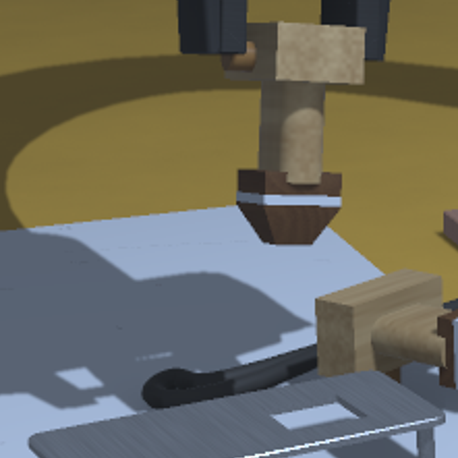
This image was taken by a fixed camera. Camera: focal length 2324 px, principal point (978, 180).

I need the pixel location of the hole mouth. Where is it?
(315, 413)
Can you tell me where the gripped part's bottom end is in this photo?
(286, 244)
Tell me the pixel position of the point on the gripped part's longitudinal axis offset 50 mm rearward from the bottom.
(293, 68)
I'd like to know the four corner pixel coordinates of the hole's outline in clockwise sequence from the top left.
(262, 409), (337, 395), (368, 416), (292, 431)
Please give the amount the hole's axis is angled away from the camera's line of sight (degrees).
70.9°
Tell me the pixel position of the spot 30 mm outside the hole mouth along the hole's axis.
(310, 312)
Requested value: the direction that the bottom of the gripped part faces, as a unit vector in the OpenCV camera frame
[-0.04, 1.00, 0.01]
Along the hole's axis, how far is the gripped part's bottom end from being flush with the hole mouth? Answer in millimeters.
46.5 mm
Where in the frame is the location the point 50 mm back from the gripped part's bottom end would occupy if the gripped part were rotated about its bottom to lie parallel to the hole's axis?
(277, 71)
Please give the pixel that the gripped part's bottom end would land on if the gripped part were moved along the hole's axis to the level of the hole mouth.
(295, 398)
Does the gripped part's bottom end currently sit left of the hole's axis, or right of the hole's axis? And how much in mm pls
left, 5.3 mm
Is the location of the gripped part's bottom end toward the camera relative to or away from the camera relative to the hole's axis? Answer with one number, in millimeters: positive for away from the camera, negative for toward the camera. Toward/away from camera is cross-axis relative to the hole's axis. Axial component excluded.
13.8
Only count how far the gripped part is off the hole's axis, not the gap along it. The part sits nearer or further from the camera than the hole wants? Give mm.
Further, 13.8 mm.
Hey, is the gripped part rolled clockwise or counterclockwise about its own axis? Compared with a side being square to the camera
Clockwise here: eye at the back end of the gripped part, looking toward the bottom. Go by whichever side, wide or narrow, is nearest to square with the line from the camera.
counterclockwise
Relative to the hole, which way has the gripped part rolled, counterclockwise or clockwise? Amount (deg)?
clockwise, 0.8°
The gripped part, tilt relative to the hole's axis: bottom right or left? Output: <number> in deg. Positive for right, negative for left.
-5.1
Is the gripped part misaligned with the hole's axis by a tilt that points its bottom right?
no
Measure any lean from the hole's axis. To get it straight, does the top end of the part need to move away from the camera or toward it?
Toward
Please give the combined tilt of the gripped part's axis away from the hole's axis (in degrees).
13.0°
